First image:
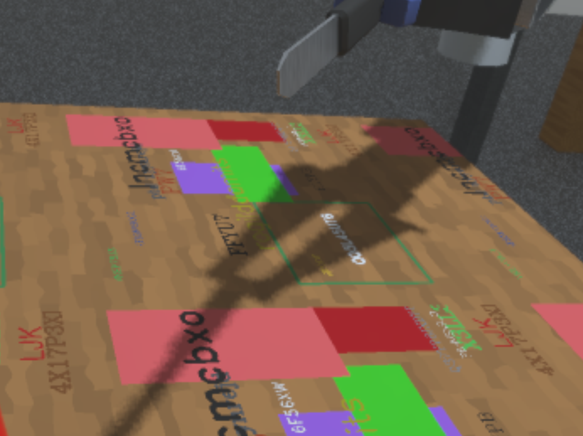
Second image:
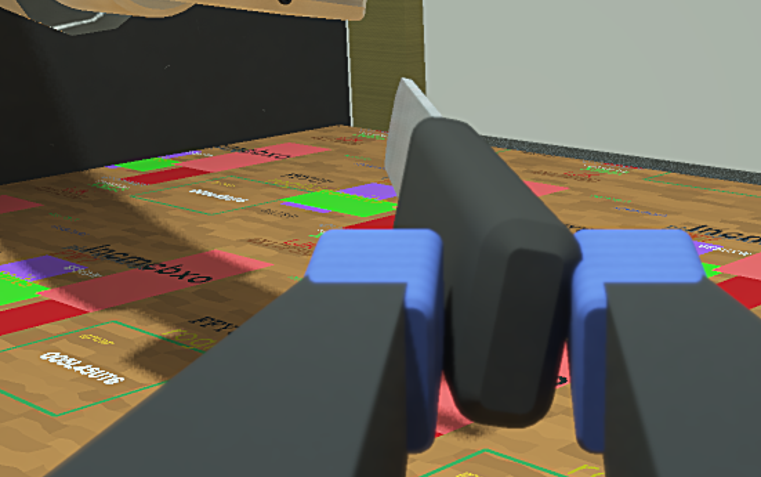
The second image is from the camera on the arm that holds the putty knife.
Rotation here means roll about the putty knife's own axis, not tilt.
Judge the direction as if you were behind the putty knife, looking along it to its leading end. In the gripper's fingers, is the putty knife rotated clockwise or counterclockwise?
Clockwise
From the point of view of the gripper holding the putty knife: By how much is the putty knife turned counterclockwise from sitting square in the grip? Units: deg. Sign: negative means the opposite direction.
-12
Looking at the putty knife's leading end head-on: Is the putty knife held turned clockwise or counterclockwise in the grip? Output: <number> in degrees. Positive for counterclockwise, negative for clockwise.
12
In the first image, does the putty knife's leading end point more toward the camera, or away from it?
Toward
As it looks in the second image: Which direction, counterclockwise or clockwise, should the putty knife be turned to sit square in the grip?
Counterclockwise
